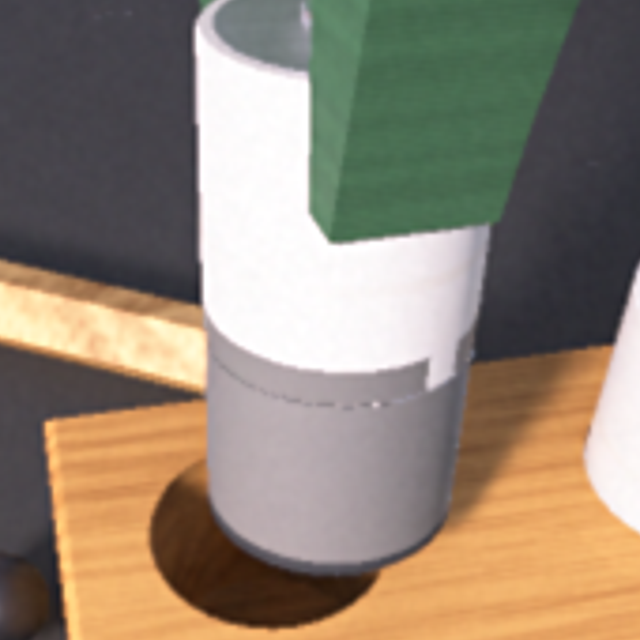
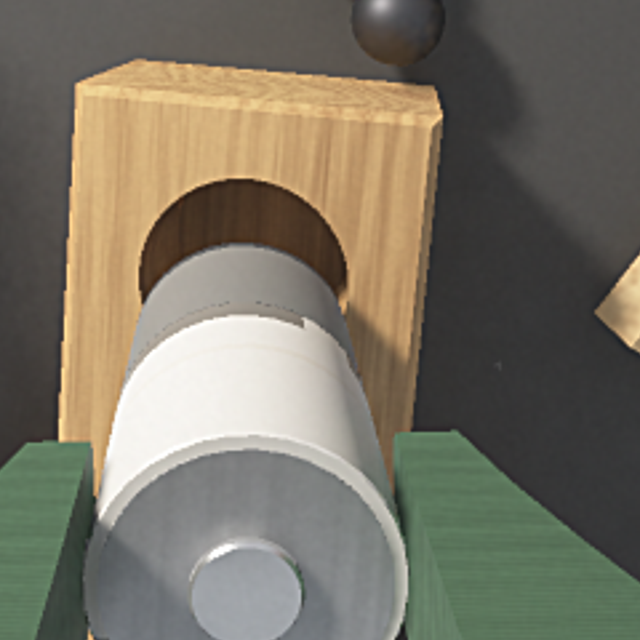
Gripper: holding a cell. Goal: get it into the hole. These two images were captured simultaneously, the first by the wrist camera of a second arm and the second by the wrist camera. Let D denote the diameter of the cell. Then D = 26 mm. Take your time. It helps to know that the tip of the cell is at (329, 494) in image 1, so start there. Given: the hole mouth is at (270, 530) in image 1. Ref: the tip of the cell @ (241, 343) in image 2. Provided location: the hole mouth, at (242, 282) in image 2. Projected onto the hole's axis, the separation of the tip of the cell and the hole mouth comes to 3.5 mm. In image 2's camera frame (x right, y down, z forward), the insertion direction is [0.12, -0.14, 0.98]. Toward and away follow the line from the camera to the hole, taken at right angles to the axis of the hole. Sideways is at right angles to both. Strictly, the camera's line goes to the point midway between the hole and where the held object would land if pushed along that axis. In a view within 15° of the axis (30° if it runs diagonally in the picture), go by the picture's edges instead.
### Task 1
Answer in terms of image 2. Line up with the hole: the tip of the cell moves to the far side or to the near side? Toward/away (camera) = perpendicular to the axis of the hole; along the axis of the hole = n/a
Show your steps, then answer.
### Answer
Image 2: leading end at (241, 343), hole at (242, 282)
Image 1: leading end at (329, 494), hole at (270, 530)
Let g be the gap along the axis, d the offset away from image 2's camera, and s the offset to the right in image 2
s ≈ 2.9 mm
In image 2 it looks 6.7 mm out along the axis: 0.31 g + 0.95 d - 0.03 s = 6.7
In image 1 it looks 3.9 mm out along the axis: 0.64 g - 0.09 d + 0.76 s = 3.9
Solving: g = 3.5 mm, d = 6.0 mm
Answer: Near side
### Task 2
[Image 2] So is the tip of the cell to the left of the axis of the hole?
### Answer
No
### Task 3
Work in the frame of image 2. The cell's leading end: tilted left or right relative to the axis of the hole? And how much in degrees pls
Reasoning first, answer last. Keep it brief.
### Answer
Leading end at (241, 343)
50 mm back along its center line: (246, 587)
If it were straight, that would be at (154, 559)
The difference has a component of 96.1 px right
At about 12.8 px/mm, that's 96.1 / 12.8 = 7.5 mm
Its tail end leans asin(7.5 / 50) = 9° that way, so its leading end points left
Answer: 9° left
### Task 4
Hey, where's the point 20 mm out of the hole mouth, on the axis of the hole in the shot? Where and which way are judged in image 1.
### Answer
(272, 398)
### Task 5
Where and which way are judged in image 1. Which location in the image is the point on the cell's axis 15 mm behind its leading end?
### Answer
(335, 379)
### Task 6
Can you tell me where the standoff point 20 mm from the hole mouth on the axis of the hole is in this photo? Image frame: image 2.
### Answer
(216, 335)
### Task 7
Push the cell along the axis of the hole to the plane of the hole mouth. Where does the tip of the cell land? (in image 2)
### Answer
(245, 334)
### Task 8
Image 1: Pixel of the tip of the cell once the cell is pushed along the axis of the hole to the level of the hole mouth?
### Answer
(327, 515)
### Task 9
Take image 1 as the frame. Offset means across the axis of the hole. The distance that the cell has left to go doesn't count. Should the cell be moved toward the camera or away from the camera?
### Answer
toward the camera
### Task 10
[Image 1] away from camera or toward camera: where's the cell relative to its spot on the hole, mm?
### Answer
away from camera, 2.4 mm
